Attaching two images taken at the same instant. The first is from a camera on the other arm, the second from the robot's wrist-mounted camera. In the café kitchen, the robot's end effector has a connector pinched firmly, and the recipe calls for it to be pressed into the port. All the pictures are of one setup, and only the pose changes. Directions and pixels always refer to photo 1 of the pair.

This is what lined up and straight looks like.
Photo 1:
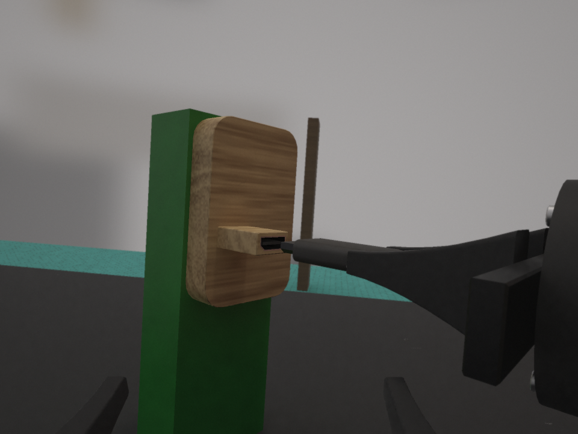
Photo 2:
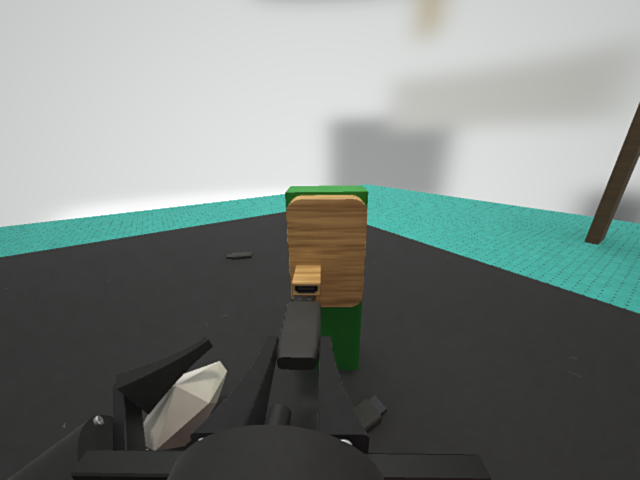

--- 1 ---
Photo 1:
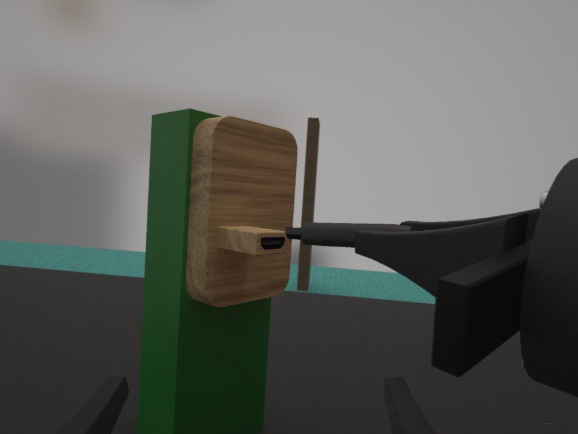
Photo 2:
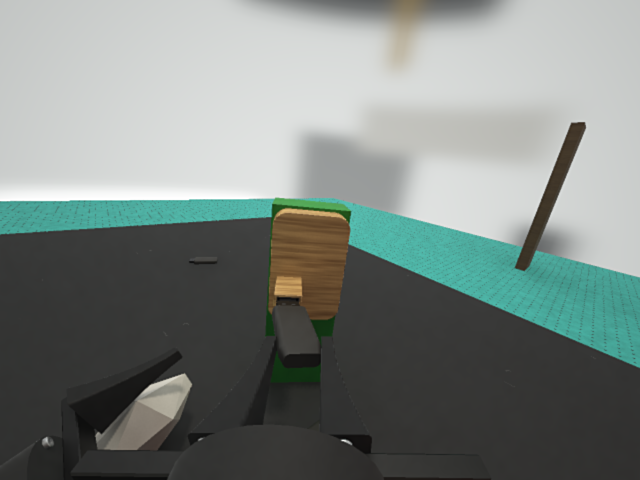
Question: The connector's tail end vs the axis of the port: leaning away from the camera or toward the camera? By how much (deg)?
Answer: Away, 8.7 deg
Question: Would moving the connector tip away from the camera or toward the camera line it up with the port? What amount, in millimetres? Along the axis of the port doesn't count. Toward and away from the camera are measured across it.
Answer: Away, 1.3 mm
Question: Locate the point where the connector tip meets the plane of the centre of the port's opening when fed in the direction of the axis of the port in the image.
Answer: (272, 230)

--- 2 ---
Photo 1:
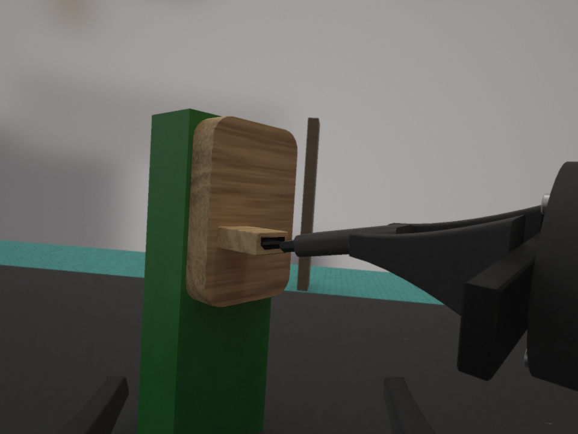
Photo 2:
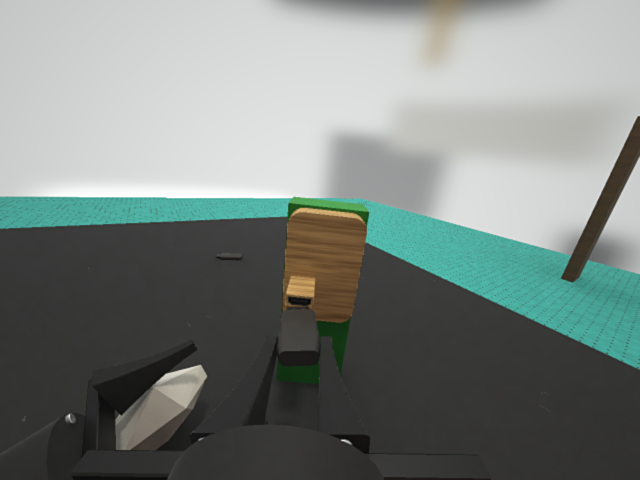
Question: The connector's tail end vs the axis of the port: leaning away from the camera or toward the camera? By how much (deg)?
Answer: Away, 3.6 deg
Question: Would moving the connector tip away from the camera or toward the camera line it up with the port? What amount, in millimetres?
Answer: 0.0 mm
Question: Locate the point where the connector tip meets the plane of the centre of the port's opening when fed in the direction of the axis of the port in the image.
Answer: (273, 242)
